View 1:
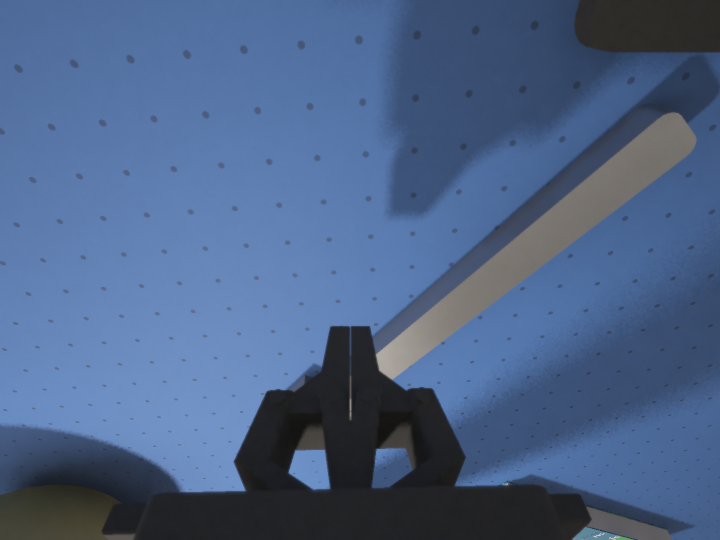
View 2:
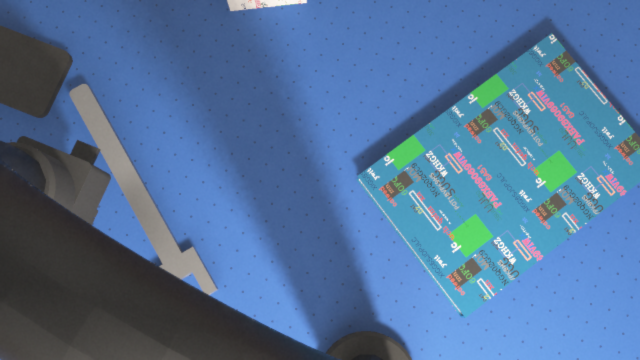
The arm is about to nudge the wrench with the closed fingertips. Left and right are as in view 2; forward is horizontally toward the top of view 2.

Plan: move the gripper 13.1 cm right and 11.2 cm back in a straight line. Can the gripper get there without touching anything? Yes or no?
Yes
